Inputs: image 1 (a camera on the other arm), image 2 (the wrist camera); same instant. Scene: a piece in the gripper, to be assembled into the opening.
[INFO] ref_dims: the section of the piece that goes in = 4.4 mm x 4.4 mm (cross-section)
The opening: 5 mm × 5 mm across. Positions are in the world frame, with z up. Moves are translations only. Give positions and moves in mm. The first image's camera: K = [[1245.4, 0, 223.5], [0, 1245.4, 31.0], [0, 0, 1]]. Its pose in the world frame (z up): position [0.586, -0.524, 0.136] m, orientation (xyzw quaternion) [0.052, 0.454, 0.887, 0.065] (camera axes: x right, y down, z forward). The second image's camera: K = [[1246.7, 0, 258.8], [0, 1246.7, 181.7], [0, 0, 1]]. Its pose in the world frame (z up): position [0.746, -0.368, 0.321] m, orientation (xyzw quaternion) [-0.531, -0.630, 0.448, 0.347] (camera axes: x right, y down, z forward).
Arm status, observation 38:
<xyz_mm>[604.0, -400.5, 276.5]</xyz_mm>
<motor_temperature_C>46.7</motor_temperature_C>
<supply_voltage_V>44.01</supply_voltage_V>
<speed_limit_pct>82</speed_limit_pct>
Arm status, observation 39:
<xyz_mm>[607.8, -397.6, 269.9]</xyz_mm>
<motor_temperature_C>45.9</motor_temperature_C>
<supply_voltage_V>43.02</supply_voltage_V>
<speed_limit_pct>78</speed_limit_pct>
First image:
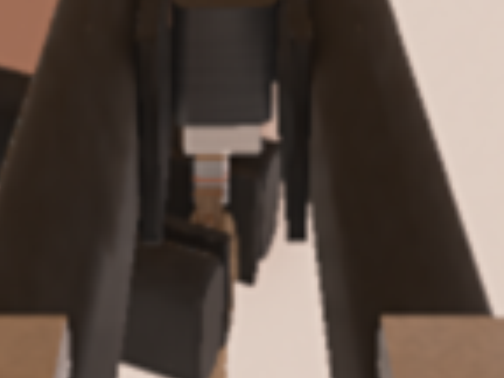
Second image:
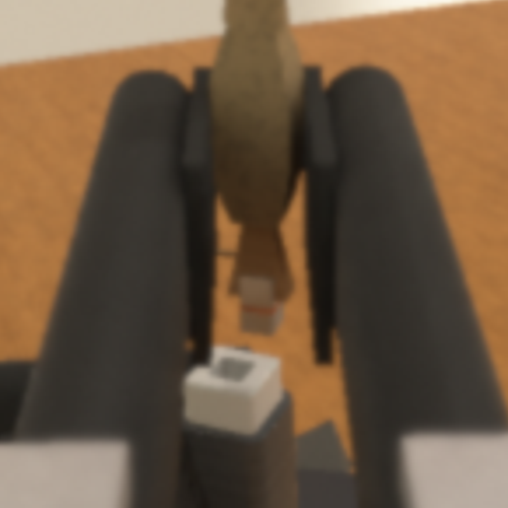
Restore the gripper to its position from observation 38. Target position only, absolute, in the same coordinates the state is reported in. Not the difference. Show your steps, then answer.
Now at [607.8, -397.6, 269.9]
Move by [-3.8, -2.9, 6.6]
x: 607.8 - 3.8 = 604.0
y: -397.6 - 2.9 = -400.5
z: 269.9 + 6.6 = 276.5
Answer: [604.0, -400.5, 276.5]
